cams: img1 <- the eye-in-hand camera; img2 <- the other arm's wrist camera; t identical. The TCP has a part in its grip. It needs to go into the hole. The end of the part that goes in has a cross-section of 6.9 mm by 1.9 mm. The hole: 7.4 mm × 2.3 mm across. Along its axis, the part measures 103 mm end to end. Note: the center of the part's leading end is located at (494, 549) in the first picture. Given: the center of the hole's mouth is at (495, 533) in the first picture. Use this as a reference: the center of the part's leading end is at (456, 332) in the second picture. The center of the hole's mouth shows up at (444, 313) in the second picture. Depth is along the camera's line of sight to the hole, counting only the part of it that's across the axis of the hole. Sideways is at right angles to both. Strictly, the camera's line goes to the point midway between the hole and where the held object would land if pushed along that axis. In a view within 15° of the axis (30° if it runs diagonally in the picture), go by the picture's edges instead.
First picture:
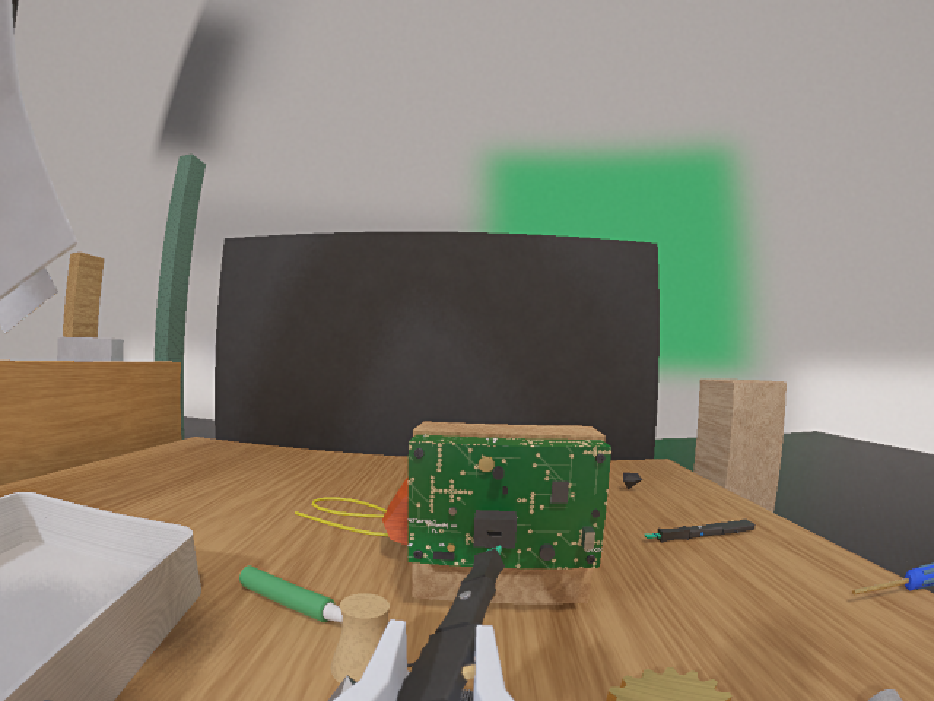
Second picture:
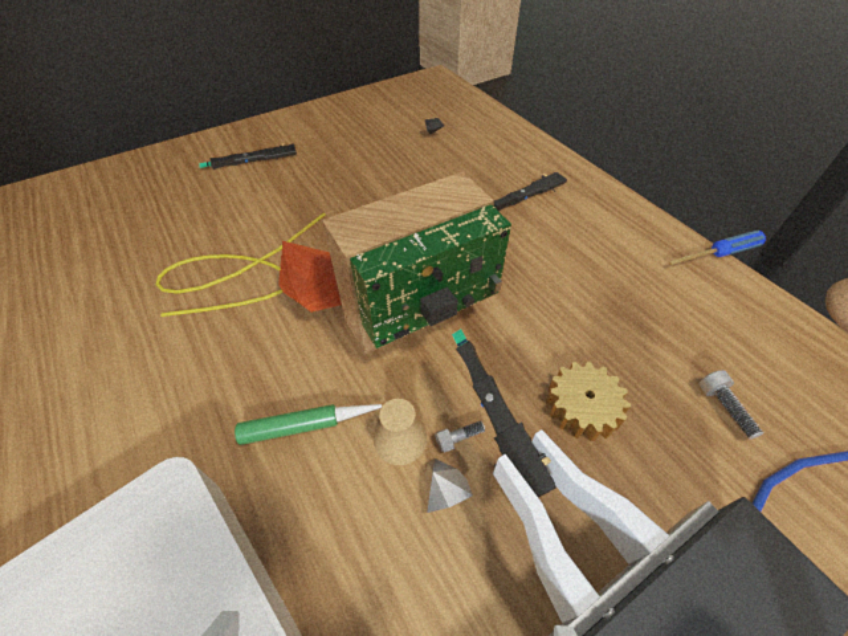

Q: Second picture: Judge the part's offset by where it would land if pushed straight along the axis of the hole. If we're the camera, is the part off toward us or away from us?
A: away from us

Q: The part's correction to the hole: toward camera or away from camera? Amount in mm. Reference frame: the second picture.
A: Toward camera, 1.4 mm.

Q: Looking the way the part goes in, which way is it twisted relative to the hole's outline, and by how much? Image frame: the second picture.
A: Counterclockwise, 27°

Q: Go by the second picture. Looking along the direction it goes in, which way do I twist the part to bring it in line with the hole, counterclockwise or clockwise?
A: Twist it 27° clockwise.
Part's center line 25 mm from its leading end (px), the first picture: (484, 574)
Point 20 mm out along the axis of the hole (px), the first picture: (494, 550)
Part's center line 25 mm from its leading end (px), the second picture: (473, 364)
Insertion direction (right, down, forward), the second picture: [-0.49, -0.67, 0.55]
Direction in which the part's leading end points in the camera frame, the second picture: [-0.35, -0.72, 0.59]
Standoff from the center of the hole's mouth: 15.2 mm
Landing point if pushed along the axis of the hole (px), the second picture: (444, 315)
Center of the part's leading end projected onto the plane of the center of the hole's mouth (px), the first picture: (495, 536)

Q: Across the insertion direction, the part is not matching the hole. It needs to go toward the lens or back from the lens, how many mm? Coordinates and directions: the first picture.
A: Toward the lens, 1.5 mm.

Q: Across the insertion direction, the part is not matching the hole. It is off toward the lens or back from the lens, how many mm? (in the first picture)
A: Back from the lens, 1.5 mm.

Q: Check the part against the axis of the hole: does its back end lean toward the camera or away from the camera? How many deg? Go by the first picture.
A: 0°
